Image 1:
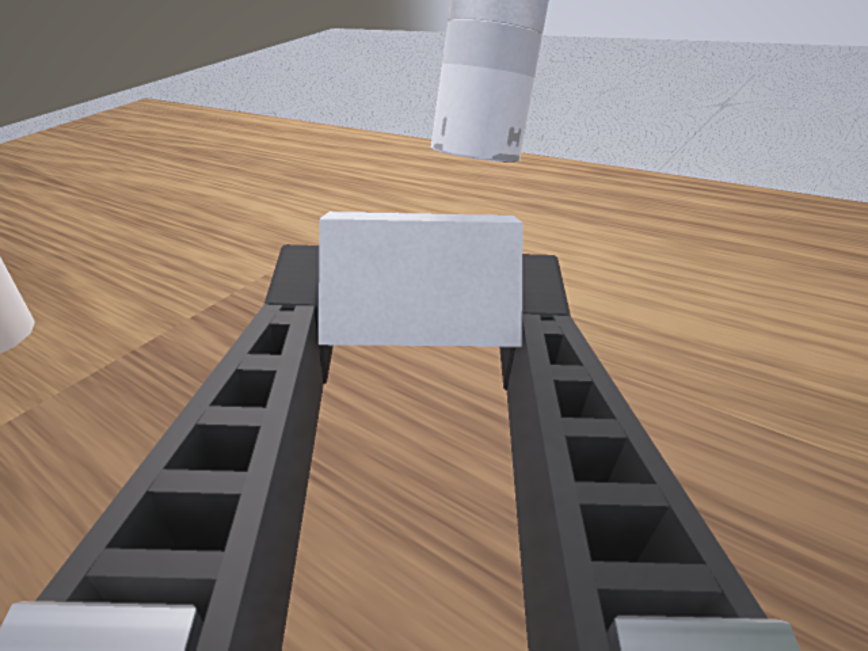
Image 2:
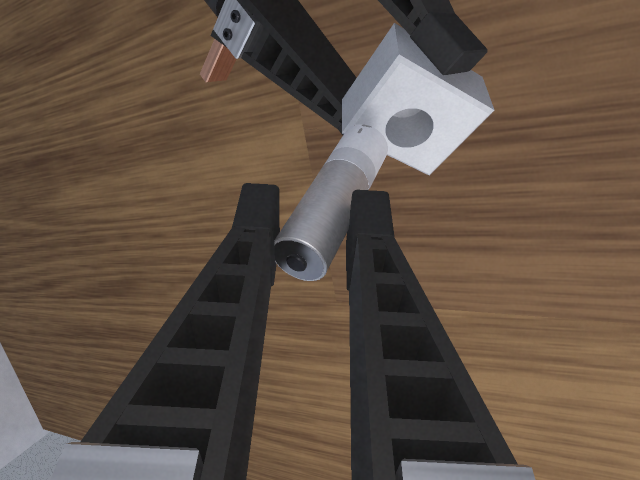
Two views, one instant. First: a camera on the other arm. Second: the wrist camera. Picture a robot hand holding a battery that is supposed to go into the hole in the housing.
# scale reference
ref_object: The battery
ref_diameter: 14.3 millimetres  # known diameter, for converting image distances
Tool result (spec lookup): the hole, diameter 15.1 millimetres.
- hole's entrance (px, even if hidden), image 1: (432, 229)
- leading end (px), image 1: (474, 156)
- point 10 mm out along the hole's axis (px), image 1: (432, 174)
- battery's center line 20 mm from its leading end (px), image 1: (496, 18)
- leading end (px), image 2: (365, 144)
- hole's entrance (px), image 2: (409, 128)
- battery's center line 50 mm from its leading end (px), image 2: (297, 260)
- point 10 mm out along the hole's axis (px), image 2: (412, 148)
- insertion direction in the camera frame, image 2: [0.03, -0.77, 0.64]
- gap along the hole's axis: 9.9 mm
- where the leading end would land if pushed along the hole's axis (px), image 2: (364, 125)
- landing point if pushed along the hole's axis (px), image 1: (474, 217)
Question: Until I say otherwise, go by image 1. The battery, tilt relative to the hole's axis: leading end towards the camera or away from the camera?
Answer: away
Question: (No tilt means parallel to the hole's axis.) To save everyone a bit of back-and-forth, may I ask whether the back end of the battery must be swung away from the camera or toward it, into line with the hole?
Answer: Away
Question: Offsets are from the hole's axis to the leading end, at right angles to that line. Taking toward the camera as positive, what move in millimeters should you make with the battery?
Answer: -12.4 mm
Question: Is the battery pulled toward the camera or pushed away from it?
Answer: pulled
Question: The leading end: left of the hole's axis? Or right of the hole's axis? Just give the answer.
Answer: right
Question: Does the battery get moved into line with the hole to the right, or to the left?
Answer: left
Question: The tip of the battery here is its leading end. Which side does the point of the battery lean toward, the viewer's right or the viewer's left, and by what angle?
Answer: The viewer's left, 8°
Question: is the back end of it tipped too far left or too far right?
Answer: right
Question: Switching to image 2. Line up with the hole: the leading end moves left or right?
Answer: right
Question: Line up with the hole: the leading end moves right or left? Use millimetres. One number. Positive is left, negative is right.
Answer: -13.8
